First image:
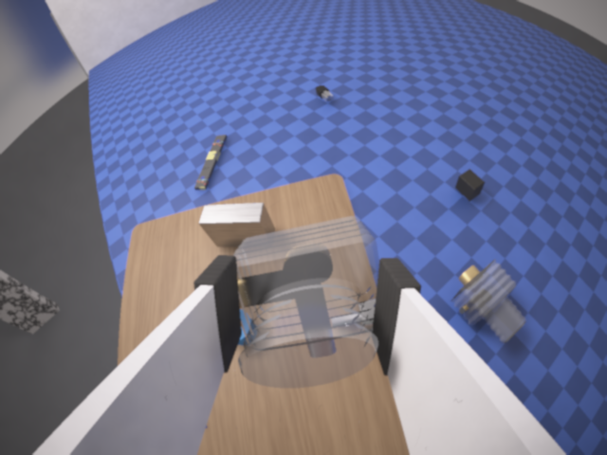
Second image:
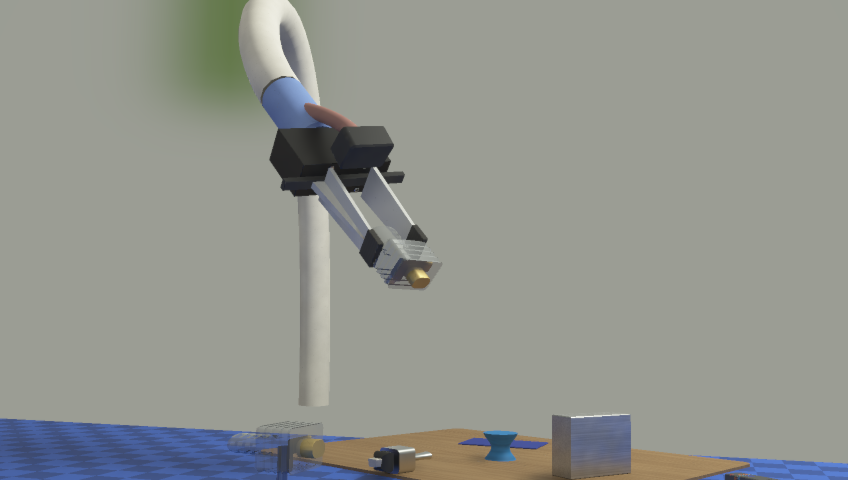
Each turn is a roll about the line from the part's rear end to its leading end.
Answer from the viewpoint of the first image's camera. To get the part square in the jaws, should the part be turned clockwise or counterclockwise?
Clockwise

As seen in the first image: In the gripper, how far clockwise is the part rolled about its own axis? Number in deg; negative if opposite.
-13

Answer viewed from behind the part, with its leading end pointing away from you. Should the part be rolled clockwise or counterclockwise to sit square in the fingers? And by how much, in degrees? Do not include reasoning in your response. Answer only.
Clockwise, 13°
